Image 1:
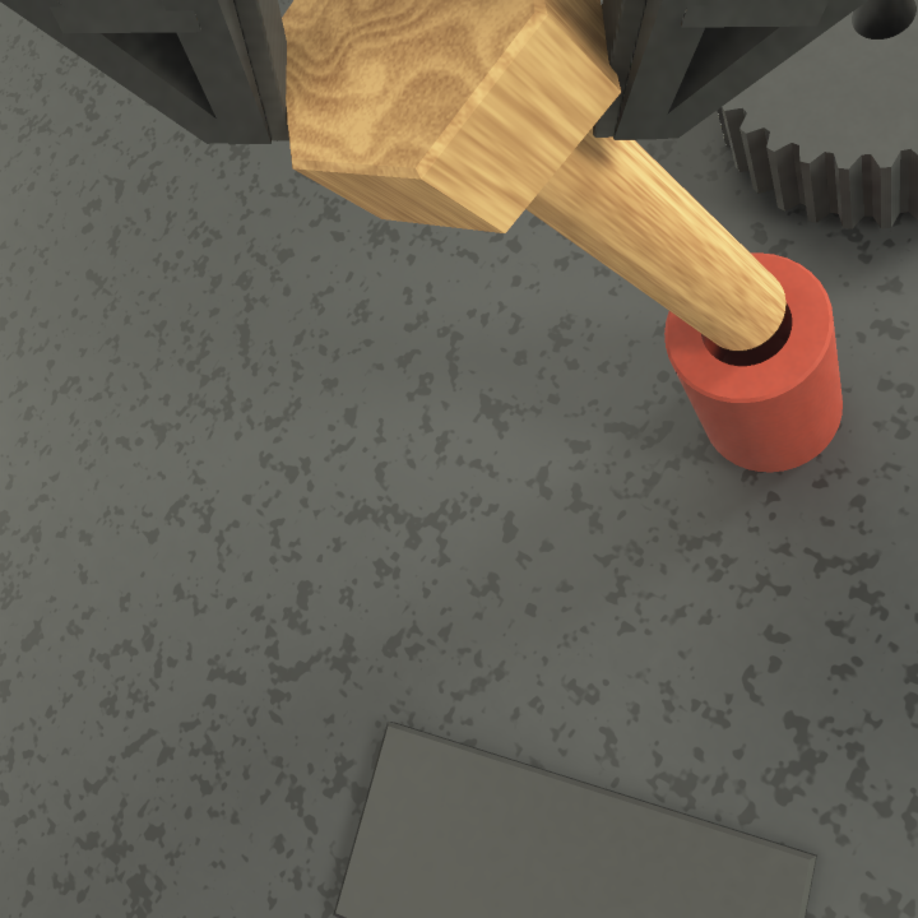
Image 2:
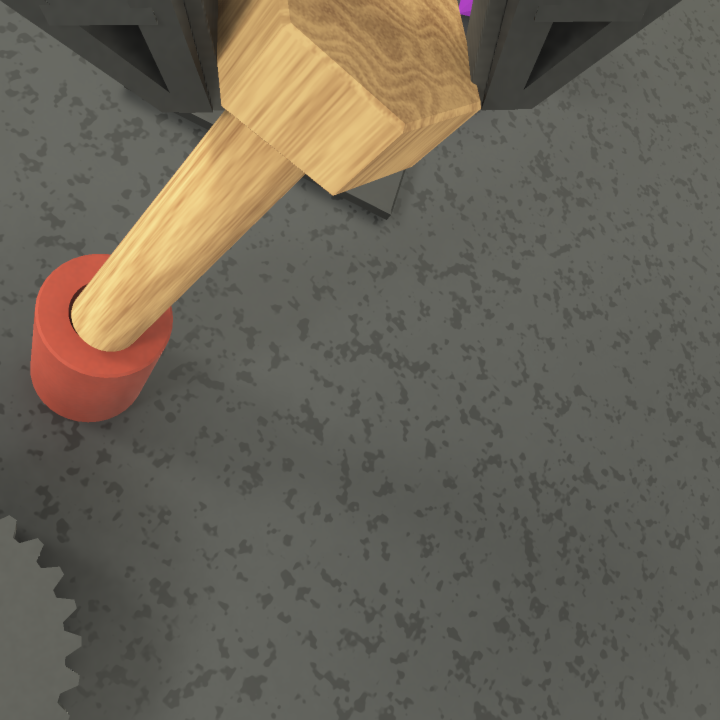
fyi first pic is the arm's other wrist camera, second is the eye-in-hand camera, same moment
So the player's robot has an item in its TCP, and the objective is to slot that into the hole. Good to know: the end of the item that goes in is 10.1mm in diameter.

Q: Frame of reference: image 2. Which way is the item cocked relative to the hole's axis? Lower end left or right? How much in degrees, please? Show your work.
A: Lower end at (106, 319)
50 mm back along its center line: (282, 123)
If it were straight, that would be at (166, 130)
The difference has a component of 111.8 px right
At about 10.89 px/mm, that's 111.8 / 10.89 = 10.3 mm
Its rear end leans asin(10.3 / 50) = 12° that way, so its lower end points left
Answer: 12 degrees left

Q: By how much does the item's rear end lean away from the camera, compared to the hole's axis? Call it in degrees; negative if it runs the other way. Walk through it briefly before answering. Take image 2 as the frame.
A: Lower end at (106, 319)
50 mm back along its center line: (282, 123)
If it were straight, that would be at (166, 130)
The difference has a component of 59.2 px farther from the camera
At about 8.76 px/mm, that's 59.2 / 8.76 = 6.8 mm
Its rear end leans asin(6.8 / 50) = 8° that way, so its lower end points closer to the camera
Answer: 8

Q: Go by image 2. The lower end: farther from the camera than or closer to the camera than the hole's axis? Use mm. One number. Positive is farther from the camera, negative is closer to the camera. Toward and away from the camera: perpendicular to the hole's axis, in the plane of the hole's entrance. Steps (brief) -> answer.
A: Image 2: lower end at (106, 319), hole at (106, 313)
Image 1: lower end at (743, 309), hole at (745, 325)
Let g be the gap along the axis, d the offset away from image 2's camera, and s the offset to the right in image 2
s ≈ 0.3 mm
In image 2 it looks -0.8 mm out along the axis: 0.36 g + 0.93 d = -0.8
In image 1 it looks 1.9 mm out along the axis: 0.43 g - 0.85 d + 0.29 s = 1.9
Solving: g = 1.4 mm, d = -1.4 mm
Answer: -1.4

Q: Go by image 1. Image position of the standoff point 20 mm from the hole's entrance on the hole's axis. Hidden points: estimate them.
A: (721, 244)

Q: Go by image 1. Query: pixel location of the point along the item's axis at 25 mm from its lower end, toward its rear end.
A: (655, 236)

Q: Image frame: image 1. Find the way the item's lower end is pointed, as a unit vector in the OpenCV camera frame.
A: [0.57, 0.17, 0.80]

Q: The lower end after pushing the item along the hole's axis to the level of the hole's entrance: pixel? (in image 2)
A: (105, 322)

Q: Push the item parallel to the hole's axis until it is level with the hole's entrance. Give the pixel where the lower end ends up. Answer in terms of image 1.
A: (744, 314)

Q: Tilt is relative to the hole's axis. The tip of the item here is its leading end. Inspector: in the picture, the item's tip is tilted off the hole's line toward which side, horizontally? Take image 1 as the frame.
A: Right

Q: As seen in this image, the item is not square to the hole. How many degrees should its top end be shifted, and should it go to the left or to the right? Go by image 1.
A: 14 degrees, to the right
